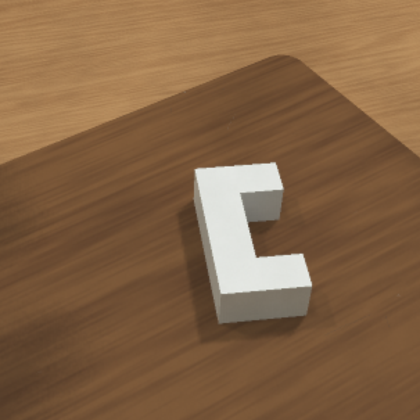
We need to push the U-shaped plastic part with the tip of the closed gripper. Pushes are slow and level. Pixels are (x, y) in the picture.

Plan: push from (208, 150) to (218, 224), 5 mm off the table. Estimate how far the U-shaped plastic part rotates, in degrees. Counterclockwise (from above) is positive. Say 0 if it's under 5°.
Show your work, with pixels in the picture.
In the picture, it goes mostly down.
The center of mass is at (240, 240). Projected to the push's height, it's at (240, 248).
The push's line passes left of the center of mass.
Pushing down, left of the center of mass, turns it counterclockwise.
Answer: 10
